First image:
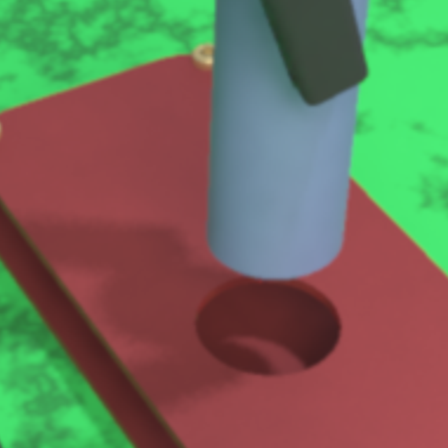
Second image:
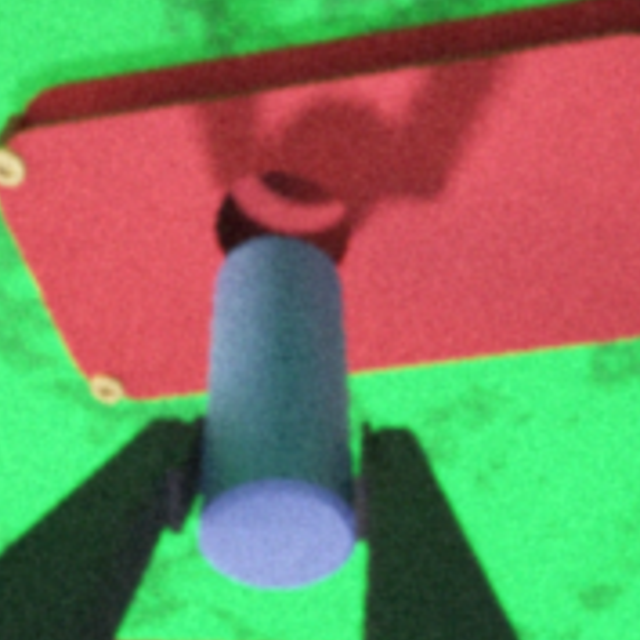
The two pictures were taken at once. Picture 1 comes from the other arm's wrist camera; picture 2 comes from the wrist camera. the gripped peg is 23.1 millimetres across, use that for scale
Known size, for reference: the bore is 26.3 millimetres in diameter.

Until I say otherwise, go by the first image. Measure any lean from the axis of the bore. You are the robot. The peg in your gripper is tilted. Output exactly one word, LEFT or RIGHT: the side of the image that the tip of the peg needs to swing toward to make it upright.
LEFT
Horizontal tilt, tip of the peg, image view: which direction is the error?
Right
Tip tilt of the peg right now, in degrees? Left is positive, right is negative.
-1.6°
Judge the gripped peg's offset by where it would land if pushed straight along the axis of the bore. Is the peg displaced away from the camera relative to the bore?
Yes
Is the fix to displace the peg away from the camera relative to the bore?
No
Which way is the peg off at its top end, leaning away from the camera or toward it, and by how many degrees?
Away from the camera, 4.6°
